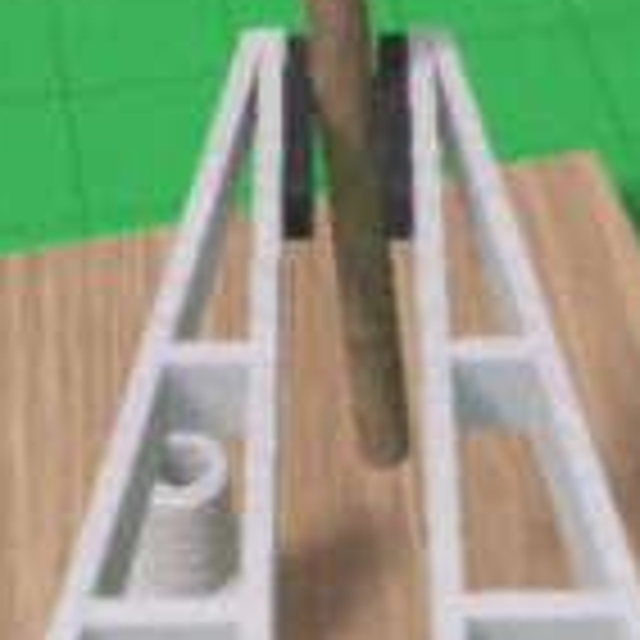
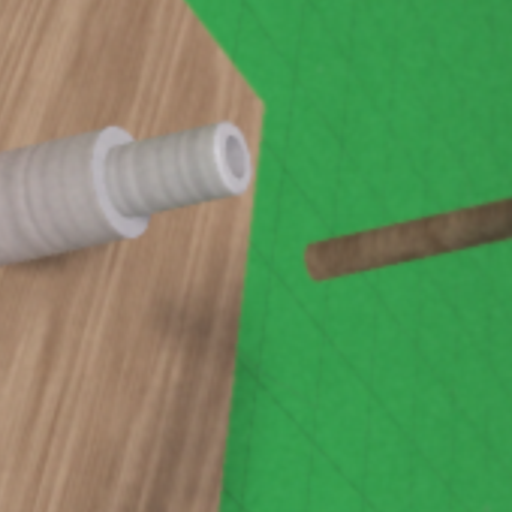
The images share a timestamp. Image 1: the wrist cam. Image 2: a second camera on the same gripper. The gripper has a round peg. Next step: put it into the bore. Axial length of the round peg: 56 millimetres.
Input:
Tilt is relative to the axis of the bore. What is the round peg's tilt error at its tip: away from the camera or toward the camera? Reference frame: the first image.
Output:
The tip is off by 3° away from the camera.

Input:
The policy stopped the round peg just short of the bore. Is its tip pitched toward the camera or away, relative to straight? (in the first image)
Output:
Its tip is pitched away from the camera.

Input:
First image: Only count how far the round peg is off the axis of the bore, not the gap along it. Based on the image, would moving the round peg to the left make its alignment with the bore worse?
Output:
No

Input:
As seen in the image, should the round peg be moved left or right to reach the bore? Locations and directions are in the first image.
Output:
Left

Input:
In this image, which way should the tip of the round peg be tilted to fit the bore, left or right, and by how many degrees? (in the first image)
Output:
Left, 4 degrees

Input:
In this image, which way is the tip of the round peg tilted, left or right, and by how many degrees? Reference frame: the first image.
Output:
Right, 4 degrees
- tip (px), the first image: [384, 446]
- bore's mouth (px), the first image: [181, 464]
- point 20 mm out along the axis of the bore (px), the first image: [167, 290]
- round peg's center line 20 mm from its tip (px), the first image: [366, 283]
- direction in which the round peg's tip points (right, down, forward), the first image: [0.06, 0.75, 0.66]
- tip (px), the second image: [314, 262]
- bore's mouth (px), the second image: [235, 157]
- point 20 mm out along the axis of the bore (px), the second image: [419, 116]
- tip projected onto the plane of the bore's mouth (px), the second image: [298, 265]
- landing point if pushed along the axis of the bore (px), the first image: [384, 462]

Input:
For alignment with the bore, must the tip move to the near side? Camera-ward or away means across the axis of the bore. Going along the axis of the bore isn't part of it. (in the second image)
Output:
yes

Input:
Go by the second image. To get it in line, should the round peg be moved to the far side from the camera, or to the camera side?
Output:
To the camera side, 10.2 mm.
